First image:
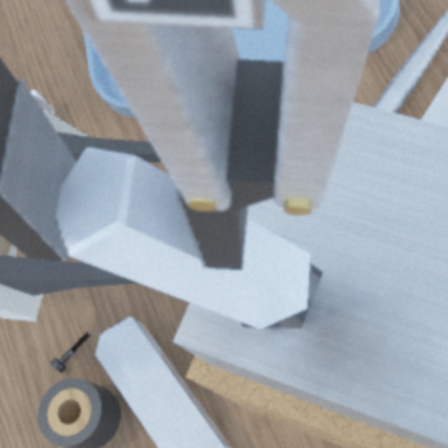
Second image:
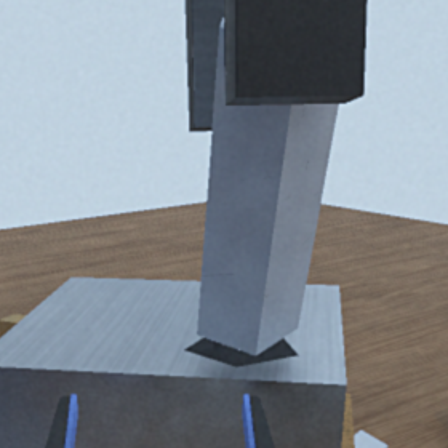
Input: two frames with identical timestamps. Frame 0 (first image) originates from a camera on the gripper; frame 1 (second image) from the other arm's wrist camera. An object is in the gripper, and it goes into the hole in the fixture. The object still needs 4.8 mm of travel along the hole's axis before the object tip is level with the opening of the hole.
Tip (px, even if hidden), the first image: (278, 285)
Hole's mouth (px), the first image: (274, 287)
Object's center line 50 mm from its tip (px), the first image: (155, 227)
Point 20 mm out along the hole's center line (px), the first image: (258, 266)
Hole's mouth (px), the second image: (242, 346)
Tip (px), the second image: (243, 324)
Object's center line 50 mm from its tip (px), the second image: (269, 121)
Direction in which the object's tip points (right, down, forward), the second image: [-0.03, 0.72, 0.69]
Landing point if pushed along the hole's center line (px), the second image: (243, 343)
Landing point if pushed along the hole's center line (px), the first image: (281, 289)
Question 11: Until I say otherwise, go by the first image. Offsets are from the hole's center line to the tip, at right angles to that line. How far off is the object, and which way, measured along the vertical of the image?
0.9 mm toward the bottom
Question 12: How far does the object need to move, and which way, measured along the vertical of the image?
0.9 mm toward the top
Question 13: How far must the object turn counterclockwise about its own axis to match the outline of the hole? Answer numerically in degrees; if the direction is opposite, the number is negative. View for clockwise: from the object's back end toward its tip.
-18
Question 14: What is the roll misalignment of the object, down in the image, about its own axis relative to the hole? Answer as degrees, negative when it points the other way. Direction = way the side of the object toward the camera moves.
-18
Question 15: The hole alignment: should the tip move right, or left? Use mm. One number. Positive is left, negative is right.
2.0
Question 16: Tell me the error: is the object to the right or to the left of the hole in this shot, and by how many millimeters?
To the right, 2.0 millimeters
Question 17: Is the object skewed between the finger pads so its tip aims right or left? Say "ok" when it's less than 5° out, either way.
Right
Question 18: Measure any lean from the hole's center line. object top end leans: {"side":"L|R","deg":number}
{"side":"L","deg":21}
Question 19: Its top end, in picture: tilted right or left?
left
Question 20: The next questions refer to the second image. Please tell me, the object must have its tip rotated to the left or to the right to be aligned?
To the right.
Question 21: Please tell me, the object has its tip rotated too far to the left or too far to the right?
Too far to the left.
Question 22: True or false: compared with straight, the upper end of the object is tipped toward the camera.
True
